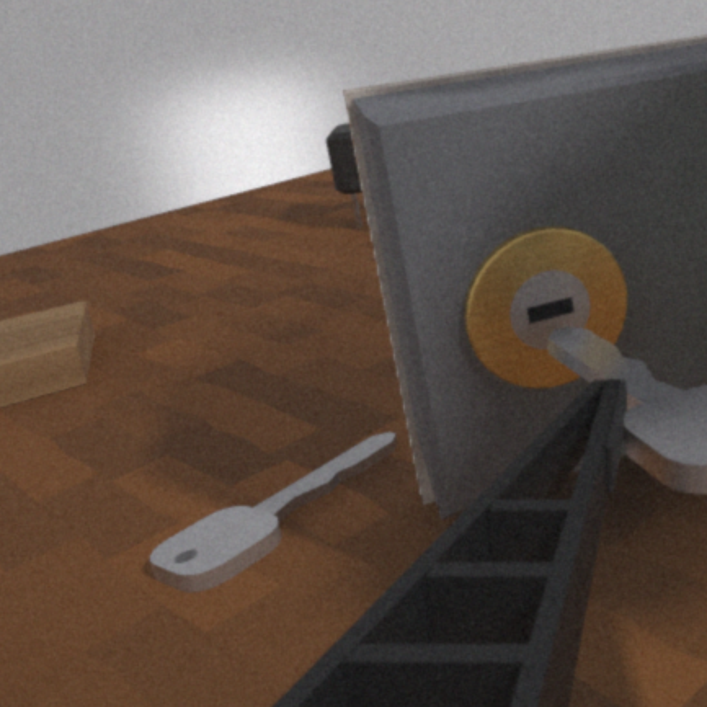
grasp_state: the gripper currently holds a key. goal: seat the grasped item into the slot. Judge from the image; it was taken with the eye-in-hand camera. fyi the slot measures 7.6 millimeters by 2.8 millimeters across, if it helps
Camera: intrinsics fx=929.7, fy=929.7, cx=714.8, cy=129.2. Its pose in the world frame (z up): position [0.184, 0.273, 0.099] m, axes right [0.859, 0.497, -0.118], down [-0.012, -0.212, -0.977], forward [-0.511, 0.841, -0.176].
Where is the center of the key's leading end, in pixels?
[561, 335]

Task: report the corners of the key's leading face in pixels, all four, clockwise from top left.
[554, 329], [567, 326], [567, 341], [555, 344]

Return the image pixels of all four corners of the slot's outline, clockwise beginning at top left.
[526, 308], [571, 296], [574, 312], [529, 324]

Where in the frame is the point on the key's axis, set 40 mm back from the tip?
[702, 428]

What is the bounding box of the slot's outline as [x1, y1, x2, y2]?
[526, 296, 574, 324]

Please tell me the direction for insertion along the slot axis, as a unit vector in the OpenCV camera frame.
[-0.41, -0.11, 0.90]

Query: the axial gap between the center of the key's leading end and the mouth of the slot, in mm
4.6 mm

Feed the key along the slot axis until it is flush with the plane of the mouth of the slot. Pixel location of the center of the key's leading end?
[553, 326]

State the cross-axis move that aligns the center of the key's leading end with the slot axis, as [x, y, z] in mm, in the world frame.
[0.0, -0.1, 2.9]

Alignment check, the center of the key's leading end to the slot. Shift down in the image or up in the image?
Up

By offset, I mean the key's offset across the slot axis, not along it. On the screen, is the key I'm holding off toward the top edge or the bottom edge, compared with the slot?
bottom

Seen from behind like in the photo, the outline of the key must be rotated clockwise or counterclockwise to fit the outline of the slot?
counterclockwise

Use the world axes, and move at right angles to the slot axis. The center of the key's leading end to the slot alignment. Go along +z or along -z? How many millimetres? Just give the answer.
+z, 2.9 mm

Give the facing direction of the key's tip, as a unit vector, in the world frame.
[-0.91, 0.42, 0.03]
